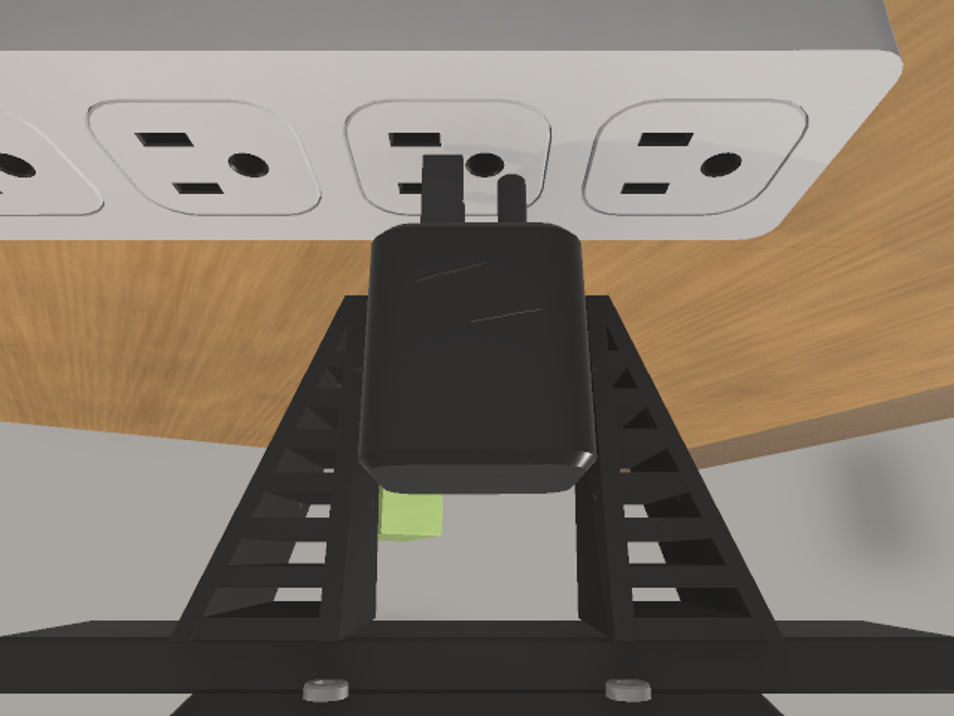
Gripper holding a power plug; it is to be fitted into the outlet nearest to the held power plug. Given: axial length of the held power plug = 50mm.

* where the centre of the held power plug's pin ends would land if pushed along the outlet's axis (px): [475, 169]
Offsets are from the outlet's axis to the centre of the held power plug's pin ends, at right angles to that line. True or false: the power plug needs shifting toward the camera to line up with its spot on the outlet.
True
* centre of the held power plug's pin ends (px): [475, 180]
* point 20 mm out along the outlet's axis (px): [447, 273]
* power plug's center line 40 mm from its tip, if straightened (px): [475, 414]
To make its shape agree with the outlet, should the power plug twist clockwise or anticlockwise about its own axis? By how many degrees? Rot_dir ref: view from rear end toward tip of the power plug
0°
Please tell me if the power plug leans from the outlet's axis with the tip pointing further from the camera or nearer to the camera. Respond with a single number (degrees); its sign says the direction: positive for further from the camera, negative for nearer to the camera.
0
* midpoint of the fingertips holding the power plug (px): [476, 314]
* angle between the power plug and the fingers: 3°
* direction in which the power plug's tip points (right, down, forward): [-0.01, -0.94, 0.35]
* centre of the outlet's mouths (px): [449, 165]
